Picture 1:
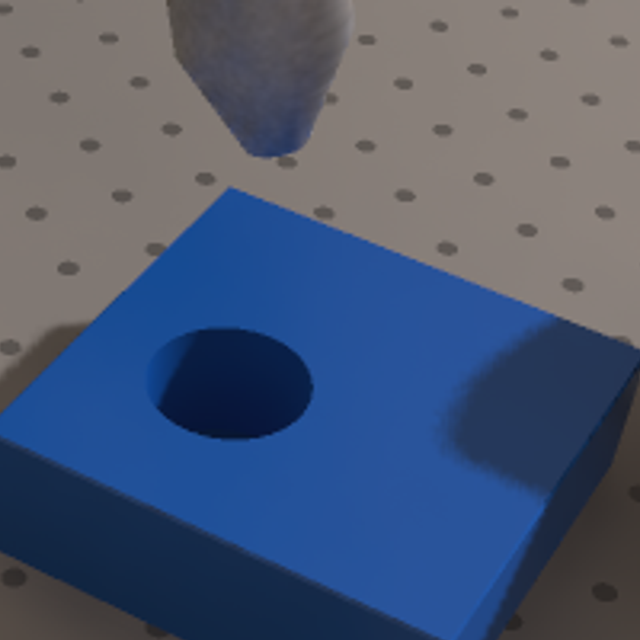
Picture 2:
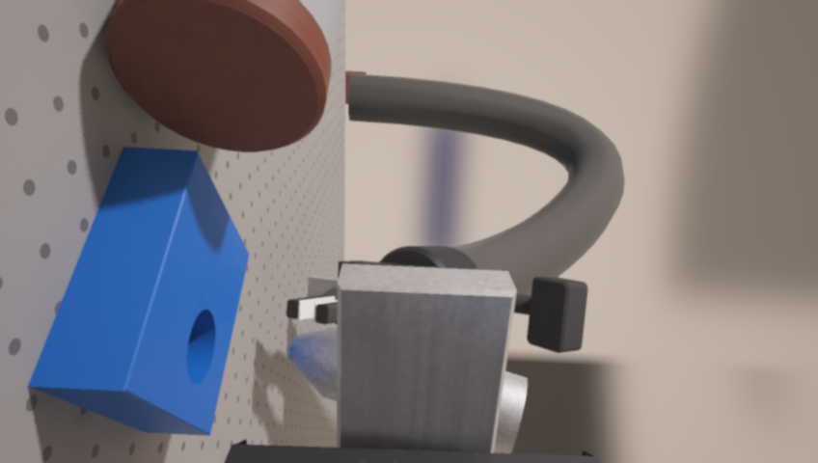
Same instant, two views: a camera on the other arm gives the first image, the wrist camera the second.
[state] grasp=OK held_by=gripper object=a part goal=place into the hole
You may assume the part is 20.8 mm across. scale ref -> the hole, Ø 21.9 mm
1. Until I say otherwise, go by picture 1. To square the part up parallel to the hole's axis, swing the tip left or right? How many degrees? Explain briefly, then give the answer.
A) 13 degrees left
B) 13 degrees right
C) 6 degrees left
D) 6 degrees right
Tip at (276, 143)
10 mm back along its center line: (266, 59)
If it were straight, that would be at (284, 66)
The difference has a component of 18.8 px left
At about 8.7 px/mm, that's 18.8 / 8.7 = 2.2 mm
Its back end leans asin(2.2 / 10) = 13° that way, so its tip points right
Final answer: A
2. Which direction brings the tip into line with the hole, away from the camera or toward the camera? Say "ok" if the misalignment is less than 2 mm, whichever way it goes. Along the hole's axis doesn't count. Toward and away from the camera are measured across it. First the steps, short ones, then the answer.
Picture 1: tip at (276, 143), hole at (229, 382)
Picture 2: tip at (295, 346), hole at (202, 346)
Let g be the gap along the axis, d the offset away from picture 1's camera, and s the offset to the right in picture 1
s ≈ 2.8 mm
In picture 1 it looks 28.1 mm out along the axis: 0.76 g + 0.65 d - 0.01 s = 28.1
In picture 2 it looks 24.2 mm out along the axis: 0.94 g - 0.34 d - 0.06 s = 24.2
Solving: g = 29.2 mm, d = 9.1 mm
Final answer: Toward
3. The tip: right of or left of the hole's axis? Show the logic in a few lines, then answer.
Tip at (276, 143), hole at (229, 382)
Gap along the axis ≈ 29.2 mm
Pushed straight in, it lands at (255, 339)
Its miss has a component of 21.7 px right
Scale that way ≈ 7.63 px/mm
Offset = 21.7 / 7.63 = 2.8 mm
Final answer: Right
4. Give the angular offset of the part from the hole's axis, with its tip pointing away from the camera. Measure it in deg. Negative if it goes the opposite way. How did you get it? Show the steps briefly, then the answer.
If it were straight, the part would be seen about 57° from end-on
It's seen about 68° from end-on
Its back end leans 68 - 57 = 11° away from the camera, so its tip points toward the camera
Final answer: -11
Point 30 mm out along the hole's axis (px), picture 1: (248, 180)
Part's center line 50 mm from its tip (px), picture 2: (468, 401)
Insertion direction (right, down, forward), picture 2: [-1.00, -0.05, -0.01]
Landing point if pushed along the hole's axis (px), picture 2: (190, 340)
